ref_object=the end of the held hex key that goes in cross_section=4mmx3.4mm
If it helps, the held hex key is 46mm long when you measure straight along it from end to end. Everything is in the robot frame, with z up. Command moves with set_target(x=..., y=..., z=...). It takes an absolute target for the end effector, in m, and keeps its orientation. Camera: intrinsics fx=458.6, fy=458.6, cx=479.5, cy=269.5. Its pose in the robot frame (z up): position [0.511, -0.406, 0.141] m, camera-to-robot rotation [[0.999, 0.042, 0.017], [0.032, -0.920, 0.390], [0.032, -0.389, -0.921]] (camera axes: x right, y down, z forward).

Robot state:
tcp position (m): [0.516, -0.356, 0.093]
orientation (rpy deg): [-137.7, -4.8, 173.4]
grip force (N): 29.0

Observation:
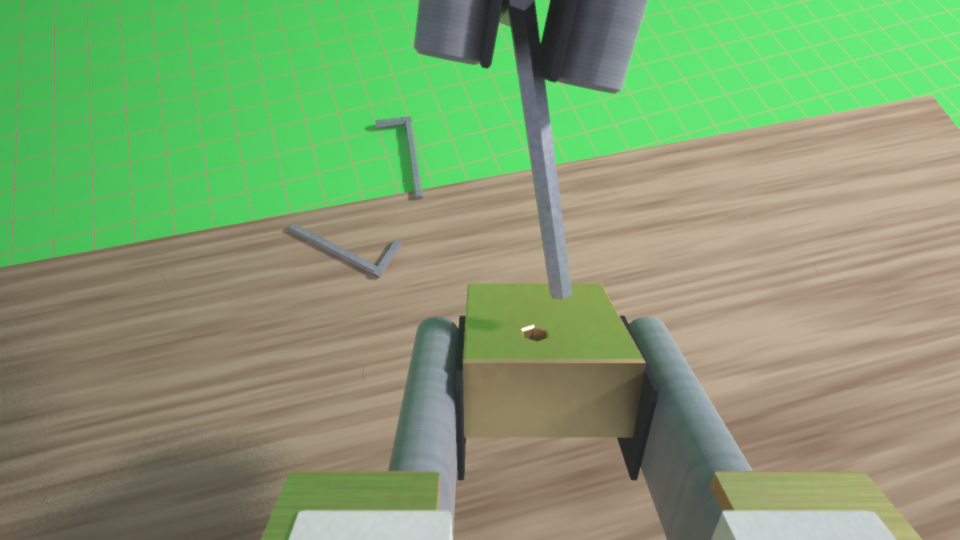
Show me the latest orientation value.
[-137.7, -4.8, 173.4]
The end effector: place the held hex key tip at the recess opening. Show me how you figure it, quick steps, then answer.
Now at [0.516, -0.356, 0.093]
Move by [-0.003, -0.005, -0.006]
x: 0.516 - 0.003 = 0.513
y: -0.356 - 0.005 = -0.361
z: 0.093 - 0.006 = 0.087
Final answer: set_target(x=0.513, y=-0.361, z=0.087)
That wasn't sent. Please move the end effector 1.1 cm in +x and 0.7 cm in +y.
set_target(x=0.527, y=-0.349, z=0.093)
